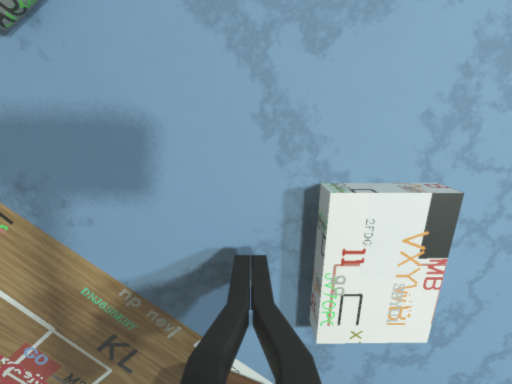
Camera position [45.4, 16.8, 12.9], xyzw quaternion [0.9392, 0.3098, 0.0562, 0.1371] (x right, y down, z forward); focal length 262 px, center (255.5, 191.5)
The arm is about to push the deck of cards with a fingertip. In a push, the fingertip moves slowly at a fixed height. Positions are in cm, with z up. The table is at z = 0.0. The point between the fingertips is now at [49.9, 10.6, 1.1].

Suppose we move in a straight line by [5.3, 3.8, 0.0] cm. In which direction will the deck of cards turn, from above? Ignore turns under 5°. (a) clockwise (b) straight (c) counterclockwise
b

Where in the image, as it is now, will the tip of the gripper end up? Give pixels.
[375, 267]

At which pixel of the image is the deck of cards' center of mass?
[375, 265]

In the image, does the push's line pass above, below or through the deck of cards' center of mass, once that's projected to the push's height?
Through it
